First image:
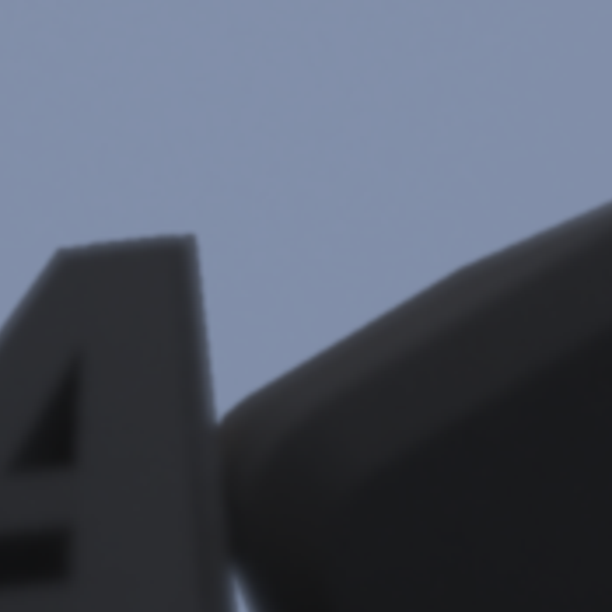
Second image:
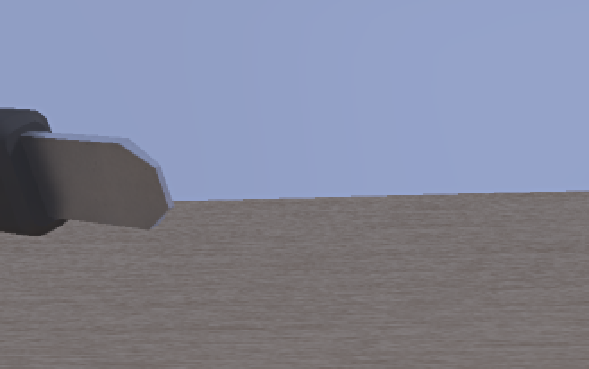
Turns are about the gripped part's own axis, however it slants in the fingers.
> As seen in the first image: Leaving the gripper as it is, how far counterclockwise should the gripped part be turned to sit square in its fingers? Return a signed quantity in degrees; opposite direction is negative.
-24.5
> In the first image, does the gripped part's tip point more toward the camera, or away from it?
away
